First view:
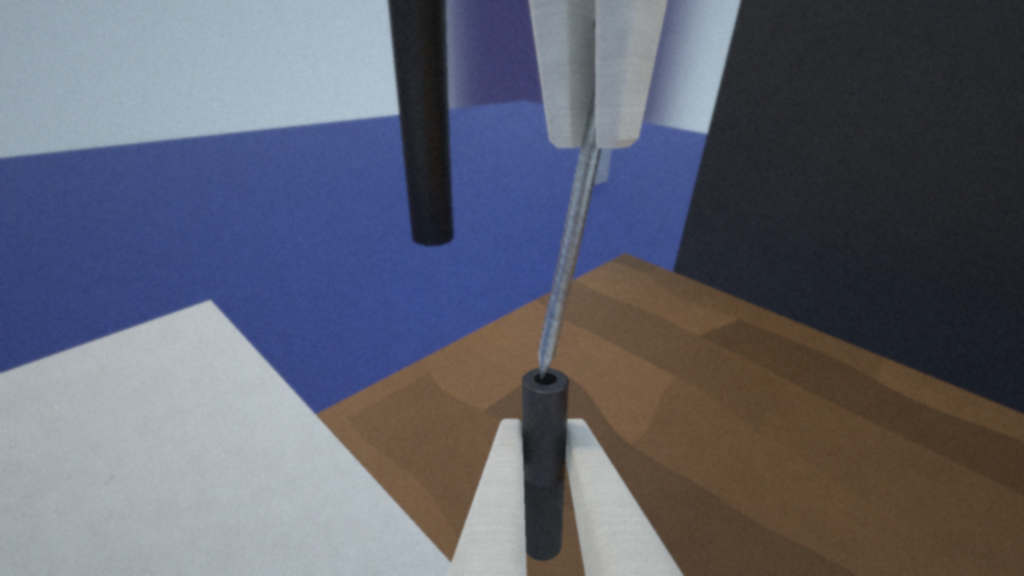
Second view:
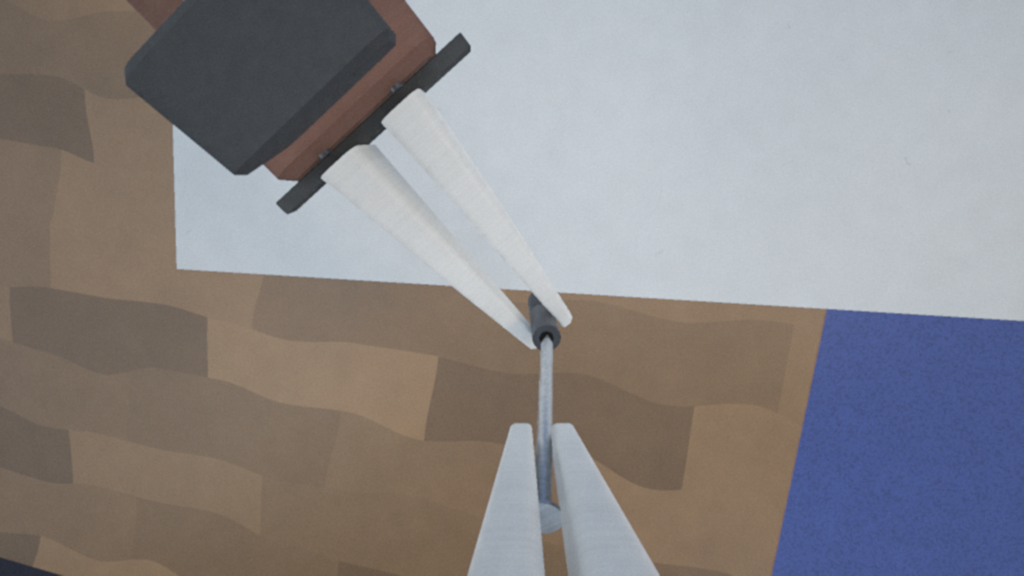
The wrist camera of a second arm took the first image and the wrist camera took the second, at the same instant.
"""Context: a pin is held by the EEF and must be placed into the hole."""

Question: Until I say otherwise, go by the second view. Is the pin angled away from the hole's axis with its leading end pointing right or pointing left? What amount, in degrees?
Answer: right, 7.0 degrees
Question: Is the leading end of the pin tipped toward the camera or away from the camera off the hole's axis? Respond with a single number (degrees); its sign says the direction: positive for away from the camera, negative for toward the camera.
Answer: -9.6
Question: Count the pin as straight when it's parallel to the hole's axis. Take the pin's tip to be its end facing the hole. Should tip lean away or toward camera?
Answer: away
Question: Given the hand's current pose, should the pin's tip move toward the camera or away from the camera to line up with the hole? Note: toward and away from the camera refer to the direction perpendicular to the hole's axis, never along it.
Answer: away
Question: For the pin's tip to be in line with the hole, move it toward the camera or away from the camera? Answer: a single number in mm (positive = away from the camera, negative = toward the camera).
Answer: 1
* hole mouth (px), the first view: (545, 378)
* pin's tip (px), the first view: (541, 378)
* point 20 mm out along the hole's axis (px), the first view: (547, 302)
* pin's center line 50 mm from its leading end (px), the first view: (586, 169)
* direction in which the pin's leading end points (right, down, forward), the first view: [-0.18, 0.96, 0.22]
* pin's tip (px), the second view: (547, 335)
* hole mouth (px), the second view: (546, 338)
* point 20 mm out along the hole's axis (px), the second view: (550, 358)
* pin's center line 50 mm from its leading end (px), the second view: (544, 427)
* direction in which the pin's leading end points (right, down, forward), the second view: [0.08, -0.40, 0.91]
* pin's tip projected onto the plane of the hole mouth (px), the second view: (547, 335)
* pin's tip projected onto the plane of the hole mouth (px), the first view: (541, 380)
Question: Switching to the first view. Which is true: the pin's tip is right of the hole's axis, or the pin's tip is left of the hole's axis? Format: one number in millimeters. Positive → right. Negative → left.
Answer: -1
